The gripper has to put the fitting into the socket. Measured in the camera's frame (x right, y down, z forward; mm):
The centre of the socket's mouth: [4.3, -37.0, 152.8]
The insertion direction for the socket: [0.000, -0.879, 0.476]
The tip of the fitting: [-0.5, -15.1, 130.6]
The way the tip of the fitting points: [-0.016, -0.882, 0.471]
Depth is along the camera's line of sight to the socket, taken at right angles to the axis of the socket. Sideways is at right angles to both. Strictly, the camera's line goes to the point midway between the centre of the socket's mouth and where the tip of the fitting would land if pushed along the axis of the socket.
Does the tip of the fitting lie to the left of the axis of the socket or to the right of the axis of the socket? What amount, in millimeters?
Left, 4.7 mm
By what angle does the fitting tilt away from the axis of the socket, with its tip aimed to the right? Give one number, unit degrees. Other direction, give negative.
-1
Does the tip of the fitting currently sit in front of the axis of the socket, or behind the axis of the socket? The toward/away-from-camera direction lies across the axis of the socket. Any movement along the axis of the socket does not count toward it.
In front
